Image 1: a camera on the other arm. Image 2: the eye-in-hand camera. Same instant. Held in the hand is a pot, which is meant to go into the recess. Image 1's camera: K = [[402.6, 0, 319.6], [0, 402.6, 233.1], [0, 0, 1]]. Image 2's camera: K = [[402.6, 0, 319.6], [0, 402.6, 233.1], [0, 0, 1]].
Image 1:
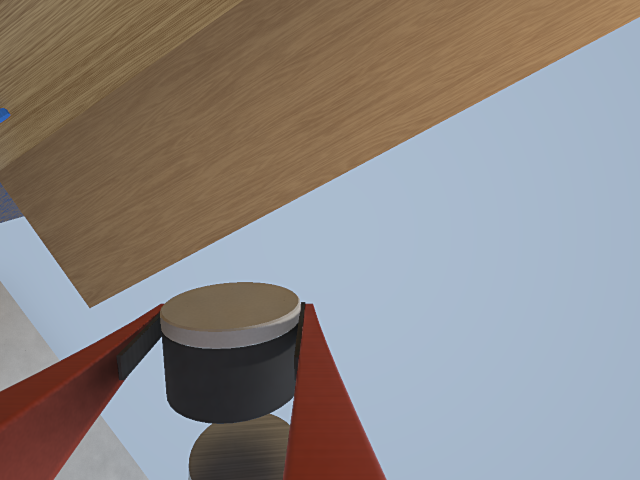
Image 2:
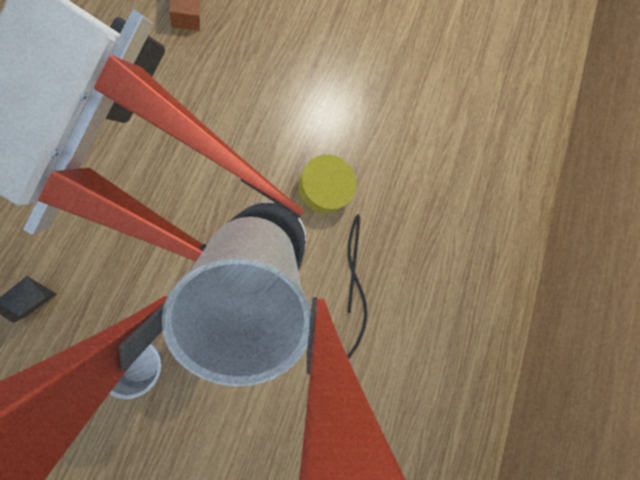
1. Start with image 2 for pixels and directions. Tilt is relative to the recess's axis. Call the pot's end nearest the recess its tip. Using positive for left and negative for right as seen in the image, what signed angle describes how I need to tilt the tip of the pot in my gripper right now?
-6°
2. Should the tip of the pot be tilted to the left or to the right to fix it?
The tip should be tilted to the right.
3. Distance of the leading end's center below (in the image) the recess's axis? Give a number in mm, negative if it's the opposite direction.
-3.7
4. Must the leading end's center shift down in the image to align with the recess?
yes
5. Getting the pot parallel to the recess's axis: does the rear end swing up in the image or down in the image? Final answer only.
up
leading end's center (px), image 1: [247, 453]
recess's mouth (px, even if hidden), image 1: [236, 382]
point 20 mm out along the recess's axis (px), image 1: [238, 434]
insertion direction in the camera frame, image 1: [0.00, -0.98, -0.18]
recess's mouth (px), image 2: [260, 251]
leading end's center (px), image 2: [251, 257]
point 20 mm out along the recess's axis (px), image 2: [253, 261]
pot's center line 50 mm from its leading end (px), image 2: [240, 317]
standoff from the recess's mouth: 26.2 mm
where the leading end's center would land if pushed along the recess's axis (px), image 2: [260, 244]
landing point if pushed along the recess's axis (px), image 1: [244, 385]
